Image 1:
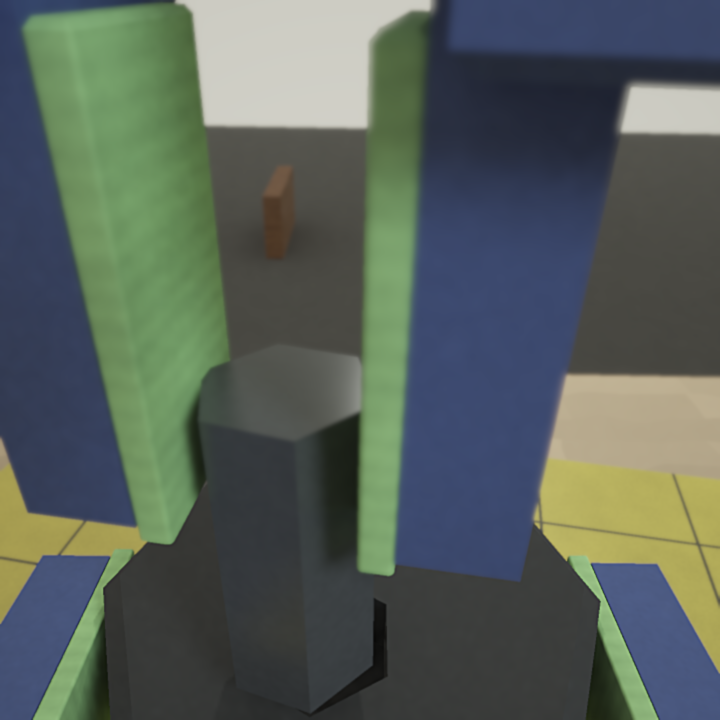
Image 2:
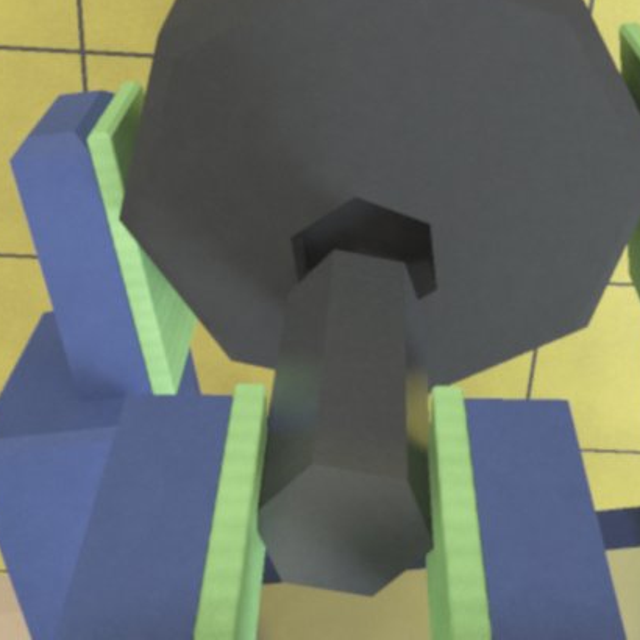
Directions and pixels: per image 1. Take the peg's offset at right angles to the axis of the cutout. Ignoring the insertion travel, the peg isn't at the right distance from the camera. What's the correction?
Move it farther from the camera.

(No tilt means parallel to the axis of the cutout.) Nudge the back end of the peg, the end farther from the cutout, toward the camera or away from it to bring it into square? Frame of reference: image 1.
Toward the camera

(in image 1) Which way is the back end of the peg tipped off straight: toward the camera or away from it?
The back end is tipped away from the camera.

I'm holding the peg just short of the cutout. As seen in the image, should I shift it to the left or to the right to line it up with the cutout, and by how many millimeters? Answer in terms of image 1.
To the right, 1 mm

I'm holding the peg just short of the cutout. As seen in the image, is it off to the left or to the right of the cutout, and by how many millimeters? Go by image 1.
To the left, 1 mm

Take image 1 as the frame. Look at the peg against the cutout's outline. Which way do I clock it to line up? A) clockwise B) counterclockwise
A
